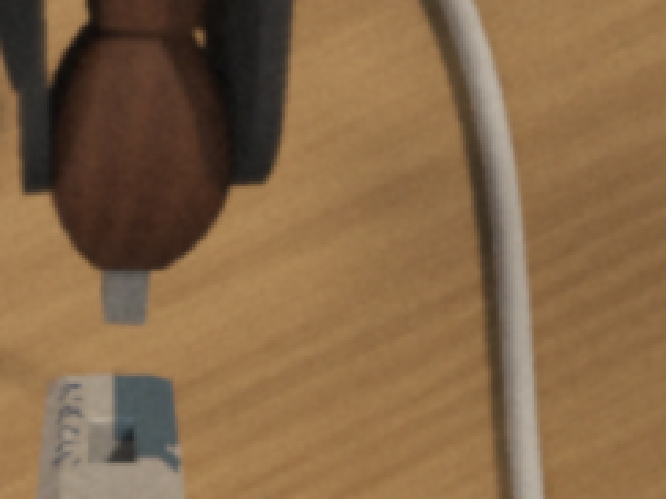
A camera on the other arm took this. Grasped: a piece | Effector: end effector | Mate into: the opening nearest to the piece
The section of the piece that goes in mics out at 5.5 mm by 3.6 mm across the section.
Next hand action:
Swing the piece's rear end 4° left, pivoting on its leading end. Roll it 5° clockwise, as seen from its rear end. Shift the piece 1 mm left and 1 mm closer to the camera. Then push it straight in.
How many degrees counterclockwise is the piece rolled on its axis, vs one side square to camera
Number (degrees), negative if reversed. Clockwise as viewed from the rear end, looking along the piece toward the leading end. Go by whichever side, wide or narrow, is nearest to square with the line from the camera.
8
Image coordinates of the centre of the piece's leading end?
[122, 308]
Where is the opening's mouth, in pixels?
[111, 440]
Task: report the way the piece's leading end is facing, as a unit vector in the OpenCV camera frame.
[-0.06, 0.94, 0.33]
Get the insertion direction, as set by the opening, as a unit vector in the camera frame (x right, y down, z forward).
[0.01, 0.94, 0.34]
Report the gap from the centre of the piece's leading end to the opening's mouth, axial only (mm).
13
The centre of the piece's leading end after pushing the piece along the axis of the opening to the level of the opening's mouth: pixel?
[122, 433]
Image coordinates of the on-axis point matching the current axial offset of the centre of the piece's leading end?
[110, 314]
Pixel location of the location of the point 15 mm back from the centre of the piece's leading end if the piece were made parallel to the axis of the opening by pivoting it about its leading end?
[121, 150]
